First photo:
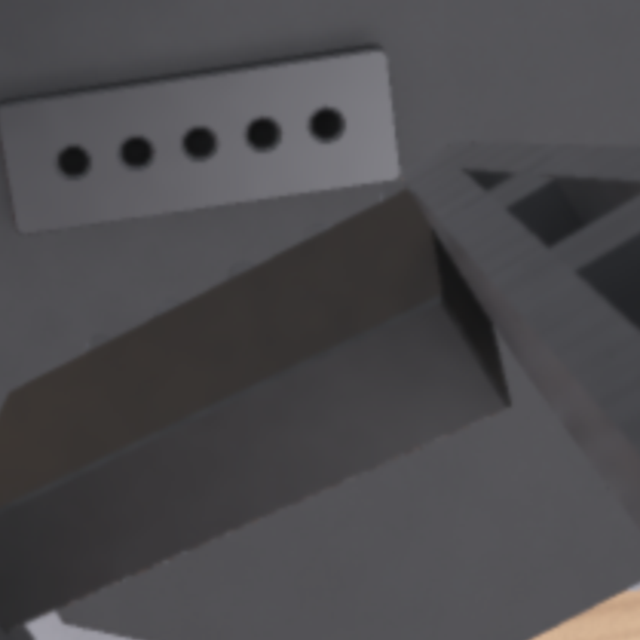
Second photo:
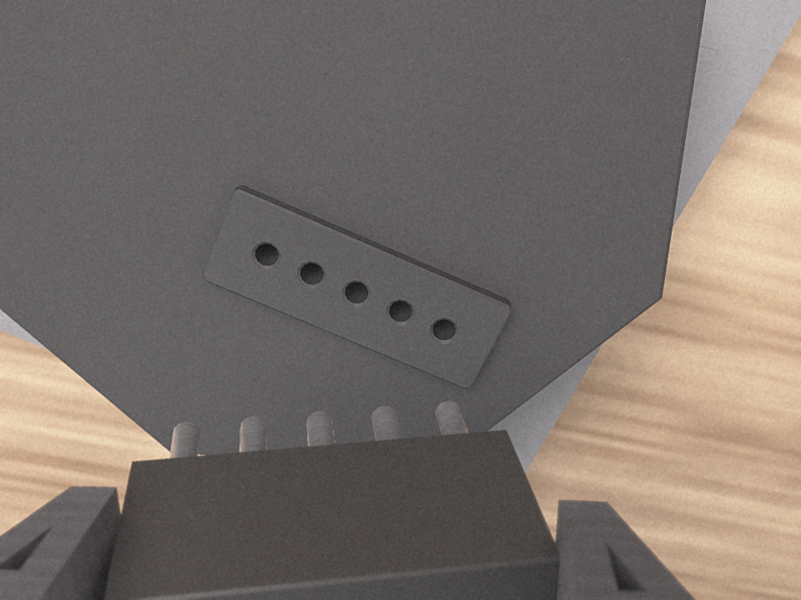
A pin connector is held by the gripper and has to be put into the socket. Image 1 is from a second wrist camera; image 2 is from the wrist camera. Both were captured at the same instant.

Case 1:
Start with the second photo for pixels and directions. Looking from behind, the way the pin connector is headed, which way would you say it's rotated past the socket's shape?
Counterclockwise.

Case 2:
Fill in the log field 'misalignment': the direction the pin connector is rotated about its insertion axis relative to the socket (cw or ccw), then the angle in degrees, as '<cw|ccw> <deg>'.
ccw 24

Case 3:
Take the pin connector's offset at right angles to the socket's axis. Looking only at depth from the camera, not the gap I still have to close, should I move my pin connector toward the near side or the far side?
Toward the far side.

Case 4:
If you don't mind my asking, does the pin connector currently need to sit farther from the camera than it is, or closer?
farther

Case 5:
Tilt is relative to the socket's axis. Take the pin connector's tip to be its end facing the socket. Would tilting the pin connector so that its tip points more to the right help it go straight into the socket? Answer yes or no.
yes

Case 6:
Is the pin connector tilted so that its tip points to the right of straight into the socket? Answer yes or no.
no

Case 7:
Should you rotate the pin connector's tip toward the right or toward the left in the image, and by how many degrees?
Toward the right, 11°
